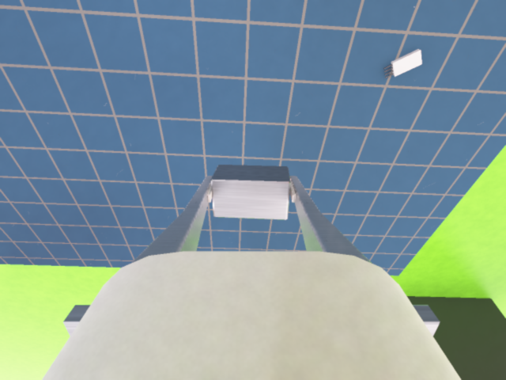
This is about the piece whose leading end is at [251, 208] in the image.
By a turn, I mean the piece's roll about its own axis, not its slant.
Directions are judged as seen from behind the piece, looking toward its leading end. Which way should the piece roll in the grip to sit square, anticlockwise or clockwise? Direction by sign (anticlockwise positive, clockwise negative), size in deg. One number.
4

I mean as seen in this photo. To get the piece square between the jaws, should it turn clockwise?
No
